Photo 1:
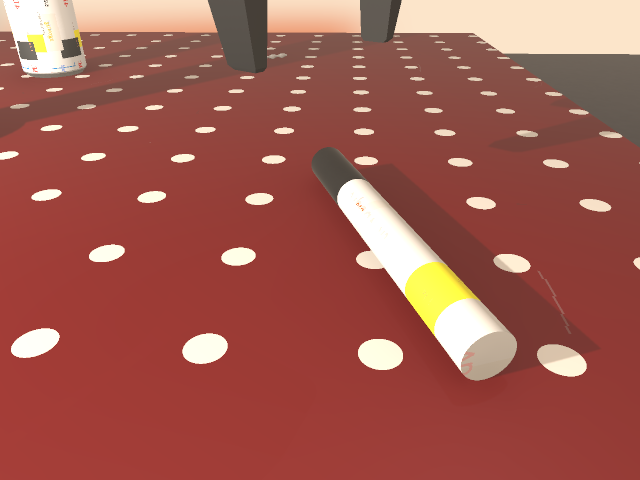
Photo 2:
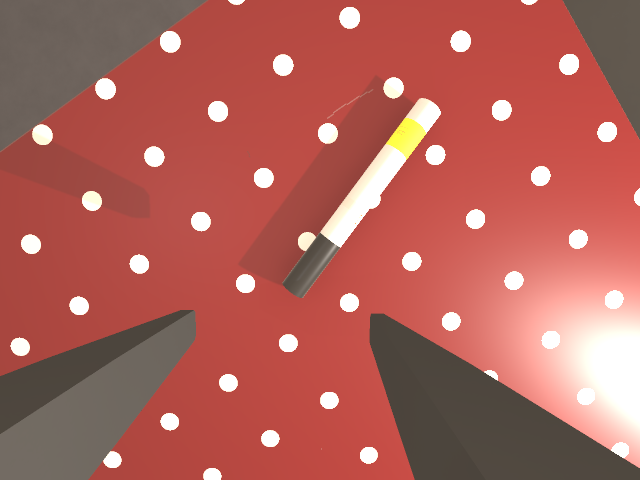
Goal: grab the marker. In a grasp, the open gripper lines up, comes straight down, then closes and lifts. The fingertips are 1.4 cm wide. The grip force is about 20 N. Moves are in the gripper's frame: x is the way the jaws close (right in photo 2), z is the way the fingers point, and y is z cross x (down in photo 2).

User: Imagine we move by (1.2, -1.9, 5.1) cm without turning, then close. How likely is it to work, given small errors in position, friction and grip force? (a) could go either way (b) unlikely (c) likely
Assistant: c
